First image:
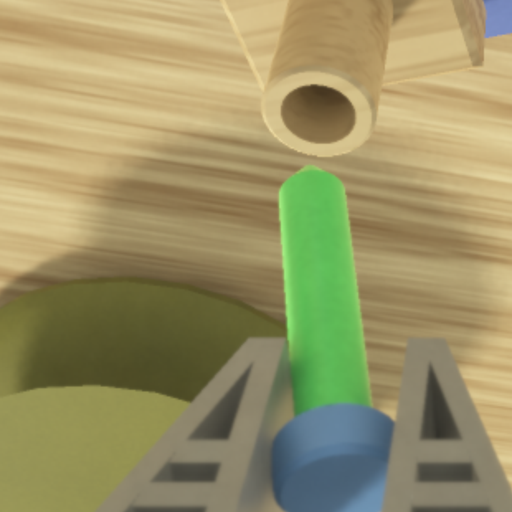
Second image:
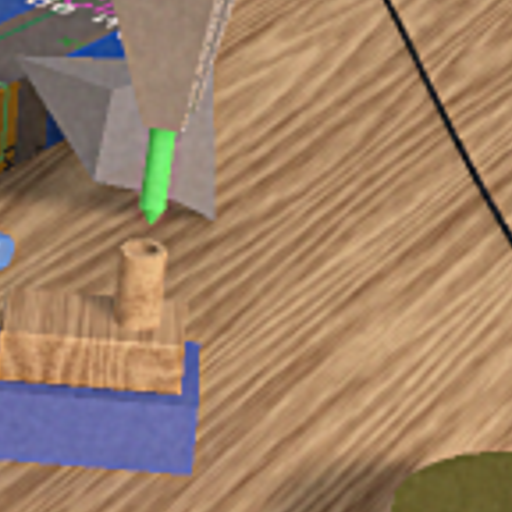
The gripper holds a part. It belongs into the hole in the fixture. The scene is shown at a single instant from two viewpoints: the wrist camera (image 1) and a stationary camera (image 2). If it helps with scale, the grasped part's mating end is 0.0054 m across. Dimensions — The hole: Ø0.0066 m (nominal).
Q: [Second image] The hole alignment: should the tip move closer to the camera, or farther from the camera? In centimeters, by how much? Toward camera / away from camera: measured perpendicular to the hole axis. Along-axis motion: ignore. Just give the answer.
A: 0.02 cm farther
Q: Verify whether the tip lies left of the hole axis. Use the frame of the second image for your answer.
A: No
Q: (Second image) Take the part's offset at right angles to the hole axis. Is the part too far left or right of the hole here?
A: right
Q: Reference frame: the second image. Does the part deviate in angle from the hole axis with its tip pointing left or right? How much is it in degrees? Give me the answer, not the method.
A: 3° left
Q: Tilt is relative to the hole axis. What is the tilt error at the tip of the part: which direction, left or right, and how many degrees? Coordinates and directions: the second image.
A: Left, 3°
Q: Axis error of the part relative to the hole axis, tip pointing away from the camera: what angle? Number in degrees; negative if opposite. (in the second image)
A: -11
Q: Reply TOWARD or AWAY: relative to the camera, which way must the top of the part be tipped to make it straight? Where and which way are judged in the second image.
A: TOWARD
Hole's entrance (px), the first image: (318, 114)
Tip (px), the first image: (309, 169)
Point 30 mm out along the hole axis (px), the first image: (261, 377)
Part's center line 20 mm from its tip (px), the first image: (326, 345)
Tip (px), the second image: (149, 222)
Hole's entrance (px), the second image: (143, 248)
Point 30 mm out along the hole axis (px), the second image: (154, 118)
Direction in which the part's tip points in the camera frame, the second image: [-0.14, 0.94, 0.30]
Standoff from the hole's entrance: 0.63 cm
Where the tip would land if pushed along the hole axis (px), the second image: (147, 249)
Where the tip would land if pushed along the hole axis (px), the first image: (319, 123)
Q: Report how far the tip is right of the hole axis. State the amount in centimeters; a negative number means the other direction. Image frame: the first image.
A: +0.02
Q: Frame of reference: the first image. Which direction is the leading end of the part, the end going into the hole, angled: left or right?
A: left
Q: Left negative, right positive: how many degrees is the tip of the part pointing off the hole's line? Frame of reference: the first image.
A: -11°
